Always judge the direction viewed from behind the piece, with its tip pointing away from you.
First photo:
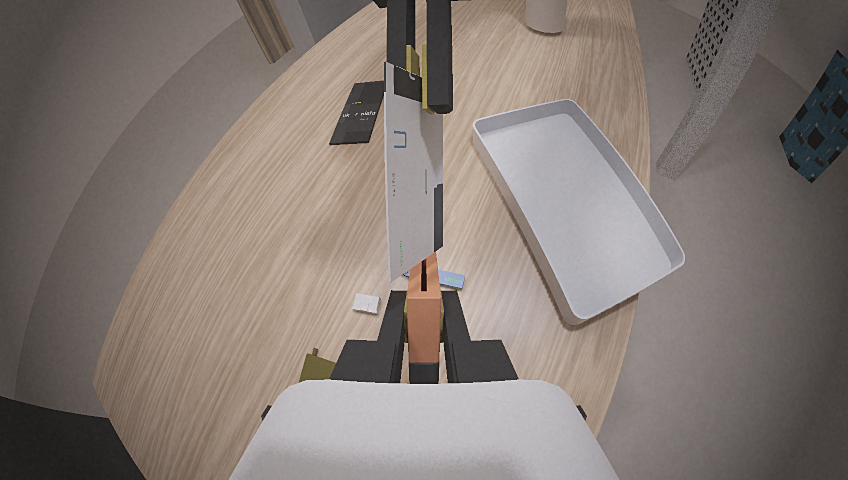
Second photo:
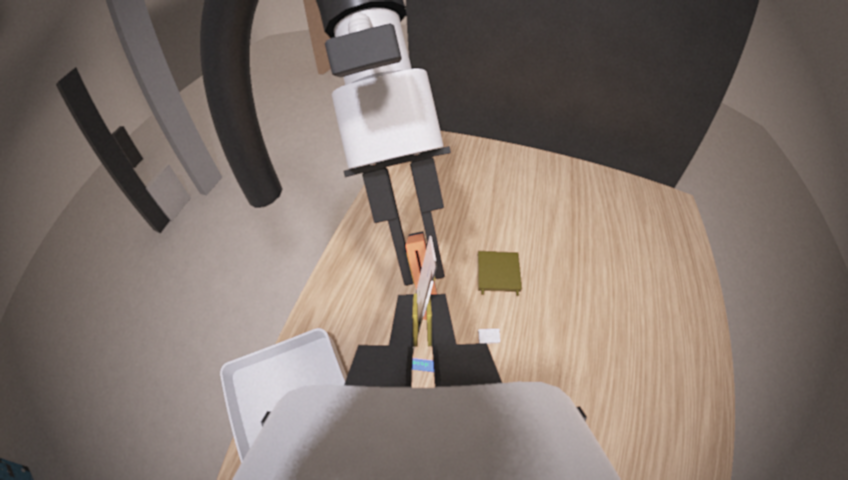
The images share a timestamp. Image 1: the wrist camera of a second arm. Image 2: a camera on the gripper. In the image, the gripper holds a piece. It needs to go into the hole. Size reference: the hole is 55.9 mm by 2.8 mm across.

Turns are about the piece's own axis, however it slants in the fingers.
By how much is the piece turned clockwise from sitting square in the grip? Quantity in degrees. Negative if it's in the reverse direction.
14
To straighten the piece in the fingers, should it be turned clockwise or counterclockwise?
counterclockwise
